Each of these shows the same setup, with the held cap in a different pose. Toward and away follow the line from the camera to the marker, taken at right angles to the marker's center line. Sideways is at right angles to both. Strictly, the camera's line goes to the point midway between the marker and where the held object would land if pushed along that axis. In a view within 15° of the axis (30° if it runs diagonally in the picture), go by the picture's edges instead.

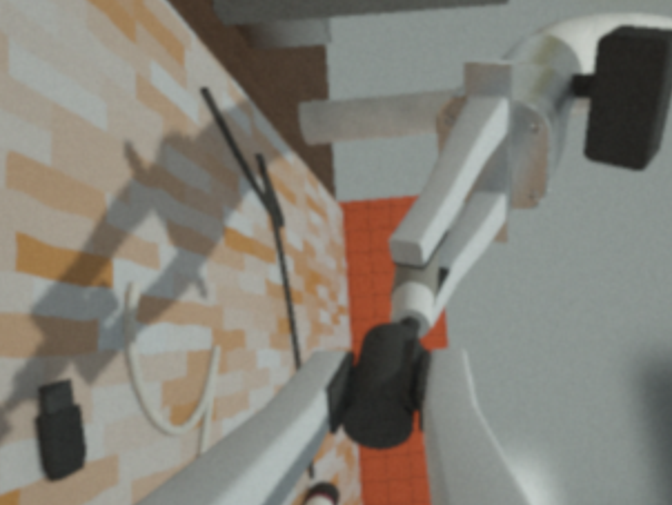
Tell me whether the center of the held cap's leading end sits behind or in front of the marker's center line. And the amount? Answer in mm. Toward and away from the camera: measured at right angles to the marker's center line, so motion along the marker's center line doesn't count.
behind, 0.8 mm

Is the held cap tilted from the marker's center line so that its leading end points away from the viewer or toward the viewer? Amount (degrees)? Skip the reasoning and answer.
away, 3 degrees
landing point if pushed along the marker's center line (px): [392, 344]

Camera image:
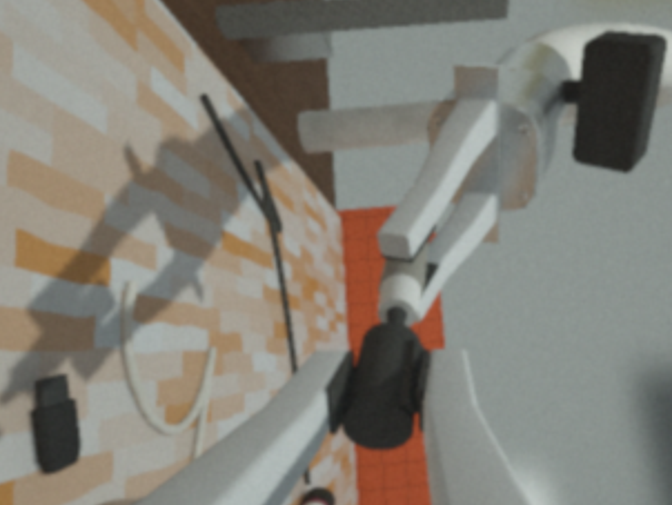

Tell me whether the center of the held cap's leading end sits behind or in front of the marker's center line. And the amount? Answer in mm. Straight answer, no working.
0.0 mm

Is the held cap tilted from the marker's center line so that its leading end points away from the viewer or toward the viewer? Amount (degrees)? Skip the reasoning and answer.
0 degrees
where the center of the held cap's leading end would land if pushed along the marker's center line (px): [394, 332]

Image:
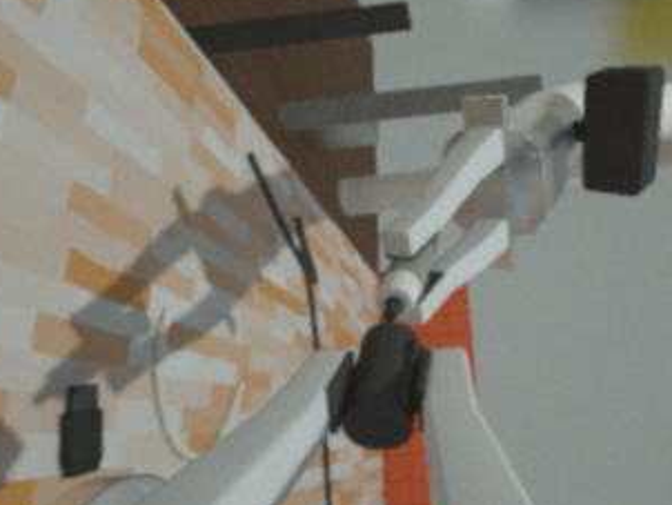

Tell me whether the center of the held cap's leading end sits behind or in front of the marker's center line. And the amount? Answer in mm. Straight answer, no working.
behind, 1.3 mm

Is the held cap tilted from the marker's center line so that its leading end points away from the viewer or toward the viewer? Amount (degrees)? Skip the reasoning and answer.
toward, 7 degrees
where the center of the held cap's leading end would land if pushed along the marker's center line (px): [399, 324]

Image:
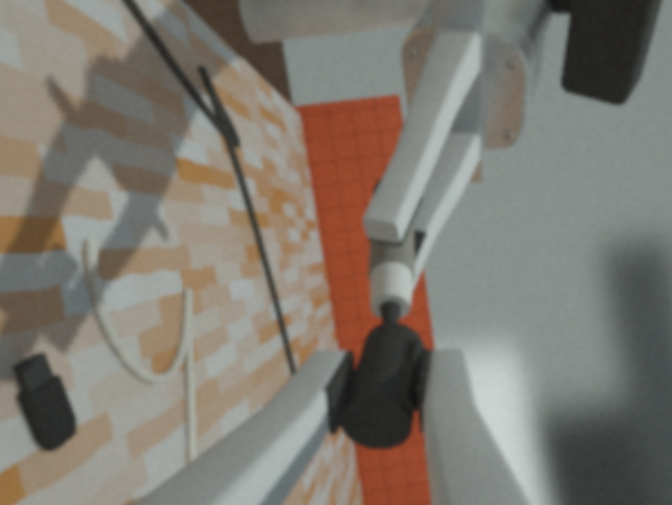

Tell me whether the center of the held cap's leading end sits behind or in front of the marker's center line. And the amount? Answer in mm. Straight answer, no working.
behind, 1.3 mm

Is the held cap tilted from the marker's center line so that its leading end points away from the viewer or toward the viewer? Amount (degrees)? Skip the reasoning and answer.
away, 16 degrees
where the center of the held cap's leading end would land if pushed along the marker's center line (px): [394, 332]

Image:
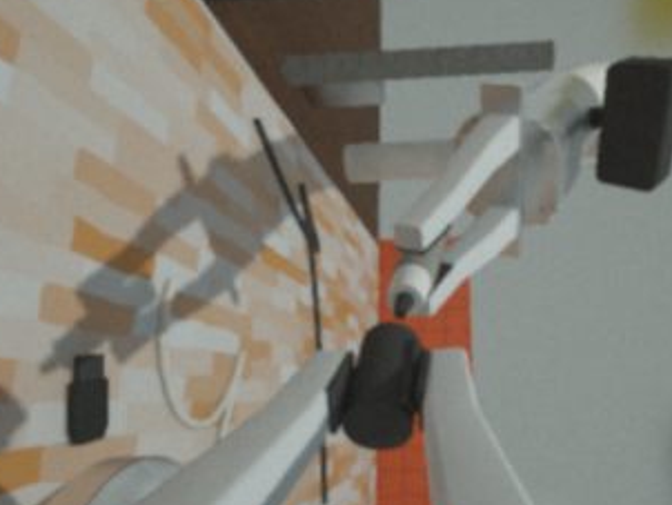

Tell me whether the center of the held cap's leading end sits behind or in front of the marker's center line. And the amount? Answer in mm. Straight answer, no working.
behind, 2.2 mm

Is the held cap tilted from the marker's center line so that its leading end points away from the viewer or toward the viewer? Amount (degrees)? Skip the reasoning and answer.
toward, 3 degrees
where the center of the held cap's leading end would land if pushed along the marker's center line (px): [400, 320]

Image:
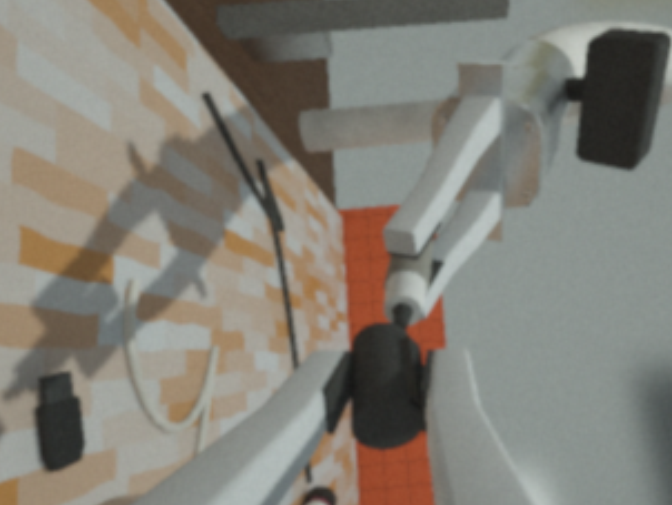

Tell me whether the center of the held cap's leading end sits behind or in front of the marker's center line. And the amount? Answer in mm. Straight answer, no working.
behind, 2.2 mm

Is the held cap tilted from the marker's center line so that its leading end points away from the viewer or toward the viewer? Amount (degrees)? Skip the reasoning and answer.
away, 3 degrees
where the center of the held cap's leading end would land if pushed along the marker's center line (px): [384, 331]

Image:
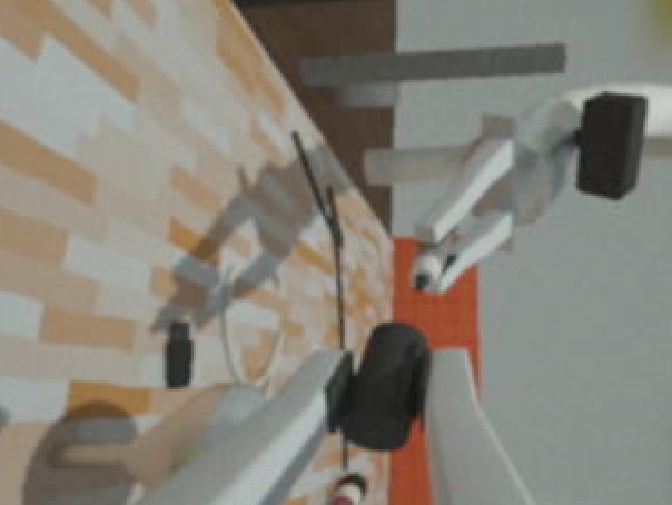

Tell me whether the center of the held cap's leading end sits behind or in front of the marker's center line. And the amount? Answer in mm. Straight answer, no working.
in front, 23.7 mm

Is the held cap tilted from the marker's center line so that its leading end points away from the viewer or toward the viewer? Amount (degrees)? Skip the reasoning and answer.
toward, 10 degrees
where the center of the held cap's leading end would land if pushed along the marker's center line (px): [436, 242]

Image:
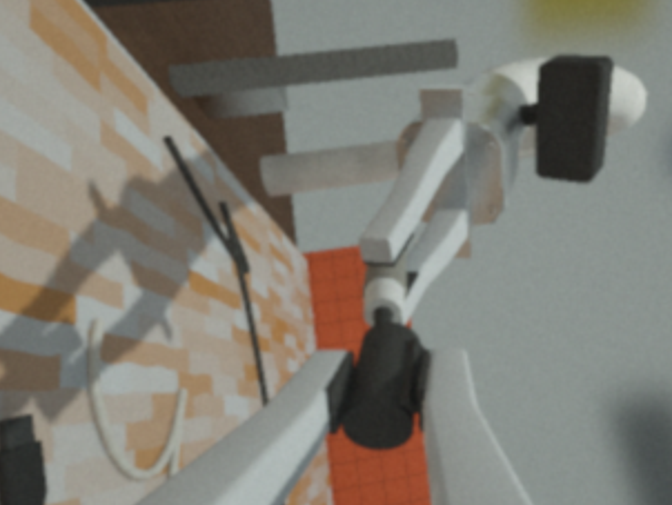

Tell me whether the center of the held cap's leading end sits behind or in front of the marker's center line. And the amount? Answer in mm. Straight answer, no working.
in front, 0.7 mm

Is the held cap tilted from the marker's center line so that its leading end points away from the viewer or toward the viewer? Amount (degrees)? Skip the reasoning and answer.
toward, 6 degrees
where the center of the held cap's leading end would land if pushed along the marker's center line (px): [392, 328]
